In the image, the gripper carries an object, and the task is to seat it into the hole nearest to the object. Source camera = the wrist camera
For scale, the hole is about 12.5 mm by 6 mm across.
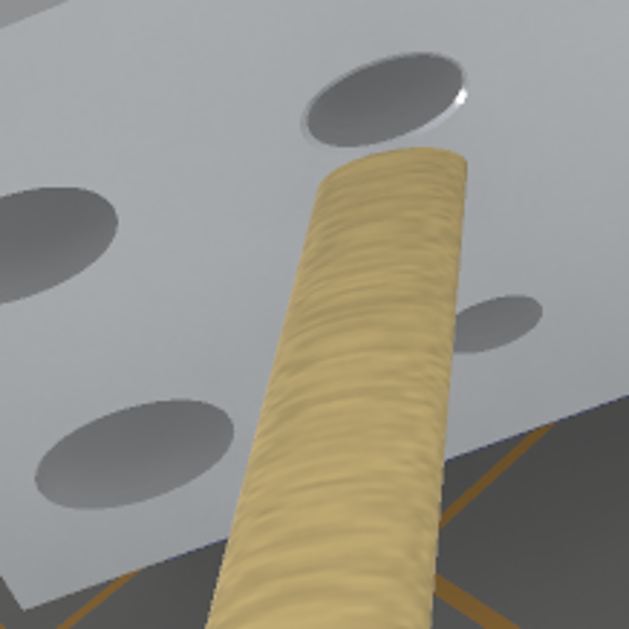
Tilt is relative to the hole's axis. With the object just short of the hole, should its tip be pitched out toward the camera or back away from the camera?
Back away from the camera

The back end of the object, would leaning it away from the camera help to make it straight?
No

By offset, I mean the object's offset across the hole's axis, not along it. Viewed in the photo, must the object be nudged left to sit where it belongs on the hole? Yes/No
Yes

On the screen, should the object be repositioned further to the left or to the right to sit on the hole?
It should be repositioned further to the left.

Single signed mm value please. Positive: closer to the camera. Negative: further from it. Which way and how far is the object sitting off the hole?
-2.3

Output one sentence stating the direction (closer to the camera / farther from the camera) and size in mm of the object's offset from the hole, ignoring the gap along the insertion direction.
The object is 2.3 mm farther from the camera.

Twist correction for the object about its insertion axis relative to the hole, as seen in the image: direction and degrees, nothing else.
counterclockwise 9°

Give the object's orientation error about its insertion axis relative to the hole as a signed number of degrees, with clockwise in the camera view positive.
9°
